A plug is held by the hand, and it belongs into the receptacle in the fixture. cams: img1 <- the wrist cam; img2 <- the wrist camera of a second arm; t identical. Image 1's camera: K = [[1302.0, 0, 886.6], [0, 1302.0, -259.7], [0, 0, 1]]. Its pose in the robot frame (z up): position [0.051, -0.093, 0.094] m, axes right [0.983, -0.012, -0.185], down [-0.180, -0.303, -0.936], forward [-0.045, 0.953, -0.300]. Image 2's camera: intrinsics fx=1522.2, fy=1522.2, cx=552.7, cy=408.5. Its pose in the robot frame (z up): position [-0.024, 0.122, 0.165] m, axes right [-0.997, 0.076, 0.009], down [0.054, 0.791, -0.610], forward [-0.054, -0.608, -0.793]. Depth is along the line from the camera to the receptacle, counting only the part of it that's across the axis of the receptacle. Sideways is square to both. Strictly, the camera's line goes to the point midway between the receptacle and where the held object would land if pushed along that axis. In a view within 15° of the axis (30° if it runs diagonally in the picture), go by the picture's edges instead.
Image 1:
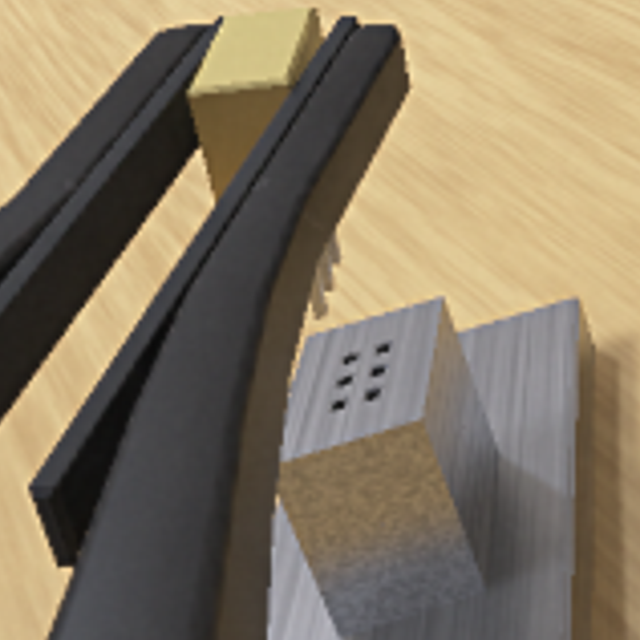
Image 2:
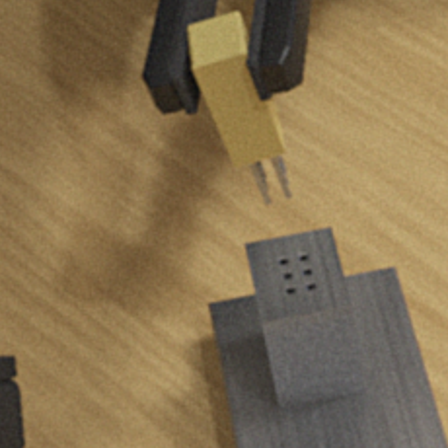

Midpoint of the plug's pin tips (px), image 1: (310, 290)
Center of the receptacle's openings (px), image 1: (361, 375)
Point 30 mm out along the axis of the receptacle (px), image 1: (232, 44)
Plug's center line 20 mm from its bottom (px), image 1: (259, 64)
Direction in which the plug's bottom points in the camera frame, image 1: [0.00, 0.92, 0.39]
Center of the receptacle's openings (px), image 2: (297, 273)
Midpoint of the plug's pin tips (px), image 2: (276, 186)
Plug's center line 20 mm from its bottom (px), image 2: (219, 49)
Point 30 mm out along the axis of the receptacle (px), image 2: (263, 86)
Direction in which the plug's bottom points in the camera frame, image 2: [0.18, 0.66, 0.73]
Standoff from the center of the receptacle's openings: 11 mm
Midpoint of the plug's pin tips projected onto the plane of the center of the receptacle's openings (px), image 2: (288, 251)
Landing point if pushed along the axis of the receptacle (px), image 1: (357, 411)
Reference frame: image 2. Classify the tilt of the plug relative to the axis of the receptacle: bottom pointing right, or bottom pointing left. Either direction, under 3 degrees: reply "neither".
Right
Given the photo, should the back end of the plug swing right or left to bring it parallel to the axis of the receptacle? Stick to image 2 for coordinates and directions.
Right
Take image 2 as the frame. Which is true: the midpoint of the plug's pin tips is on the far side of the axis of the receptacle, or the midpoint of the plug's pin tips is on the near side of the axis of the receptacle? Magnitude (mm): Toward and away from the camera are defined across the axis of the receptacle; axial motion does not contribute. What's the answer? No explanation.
Far side, 4 mm
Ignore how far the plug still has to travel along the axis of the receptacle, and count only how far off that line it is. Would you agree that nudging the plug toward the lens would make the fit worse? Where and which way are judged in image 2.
No
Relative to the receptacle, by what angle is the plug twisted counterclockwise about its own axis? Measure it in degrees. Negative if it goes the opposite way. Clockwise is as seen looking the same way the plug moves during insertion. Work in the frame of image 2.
-2
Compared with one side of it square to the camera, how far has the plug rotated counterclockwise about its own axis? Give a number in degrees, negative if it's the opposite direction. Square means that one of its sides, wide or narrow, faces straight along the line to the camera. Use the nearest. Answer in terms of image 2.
-7
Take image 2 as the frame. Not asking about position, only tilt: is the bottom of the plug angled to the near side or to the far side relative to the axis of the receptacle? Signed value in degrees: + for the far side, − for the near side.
-7
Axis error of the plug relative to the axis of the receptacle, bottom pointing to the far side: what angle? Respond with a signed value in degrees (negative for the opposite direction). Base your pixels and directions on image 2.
-7
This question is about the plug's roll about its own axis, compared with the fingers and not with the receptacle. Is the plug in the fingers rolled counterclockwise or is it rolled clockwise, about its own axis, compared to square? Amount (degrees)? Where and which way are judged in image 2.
Counterclockwise, 11 degrees
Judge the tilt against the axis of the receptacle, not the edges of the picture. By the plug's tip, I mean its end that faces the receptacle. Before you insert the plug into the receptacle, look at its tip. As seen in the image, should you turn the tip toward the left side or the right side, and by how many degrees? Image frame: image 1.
The right side, 6 degrees
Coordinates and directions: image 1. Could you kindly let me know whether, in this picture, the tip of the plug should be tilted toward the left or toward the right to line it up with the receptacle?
The tip should be tilted toward the right.
